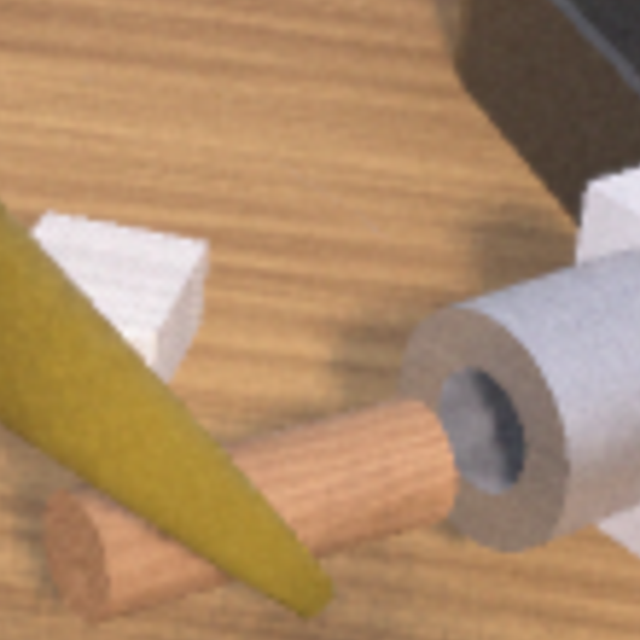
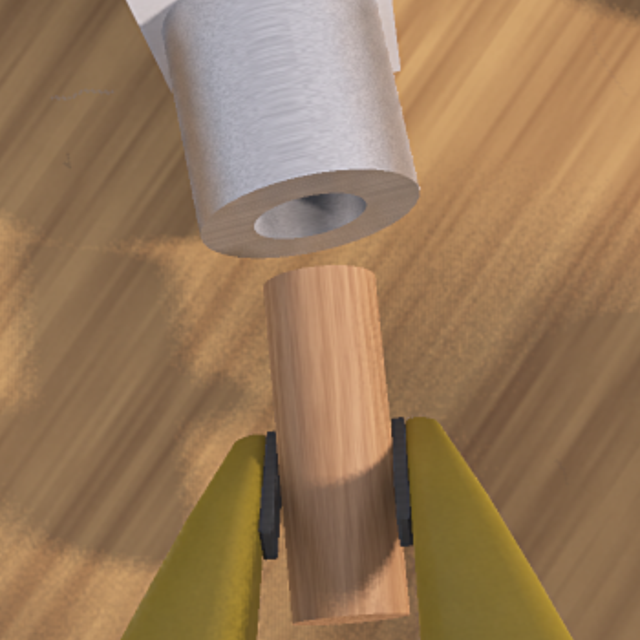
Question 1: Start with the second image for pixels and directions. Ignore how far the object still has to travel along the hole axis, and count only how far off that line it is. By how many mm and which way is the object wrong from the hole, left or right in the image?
0.6 mm left
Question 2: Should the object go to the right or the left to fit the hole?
It should go to the right.
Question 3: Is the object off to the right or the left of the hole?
It's off to the left.
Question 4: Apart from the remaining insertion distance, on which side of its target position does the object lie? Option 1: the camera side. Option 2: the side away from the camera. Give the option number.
2
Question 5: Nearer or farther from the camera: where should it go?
nearer
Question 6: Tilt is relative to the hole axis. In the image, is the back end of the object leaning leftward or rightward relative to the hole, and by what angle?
Leftward, 6°
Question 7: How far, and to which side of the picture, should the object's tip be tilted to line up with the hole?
6° to the left
